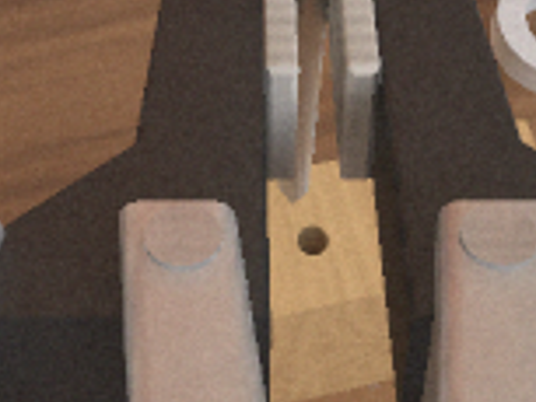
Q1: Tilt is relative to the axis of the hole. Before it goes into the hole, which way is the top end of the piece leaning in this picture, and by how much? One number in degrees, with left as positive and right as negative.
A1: 2°
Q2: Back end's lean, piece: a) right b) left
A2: b
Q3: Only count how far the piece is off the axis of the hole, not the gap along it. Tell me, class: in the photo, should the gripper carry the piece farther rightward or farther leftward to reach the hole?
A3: It should carry it farther rightward.
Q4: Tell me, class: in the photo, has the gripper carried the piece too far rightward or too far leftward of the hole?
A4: It has carried it too far leftward.
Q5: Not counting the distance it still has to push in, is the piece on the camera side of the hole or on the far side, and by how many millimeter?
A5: On the camera side, 4.6 mm.
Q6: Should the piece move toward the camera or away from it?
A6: away
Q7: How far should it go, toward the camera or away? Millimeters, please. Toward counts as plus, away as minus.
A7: -4.6 mm
